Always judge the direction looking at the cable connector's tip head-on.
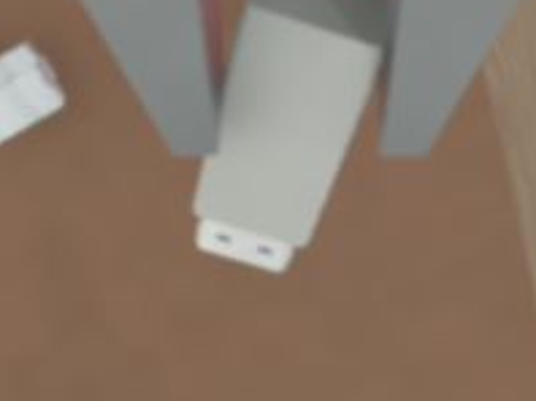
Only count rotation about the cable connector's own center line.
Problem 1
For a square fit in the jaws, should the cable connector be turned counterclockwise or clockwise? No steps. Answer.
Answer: Clockwise
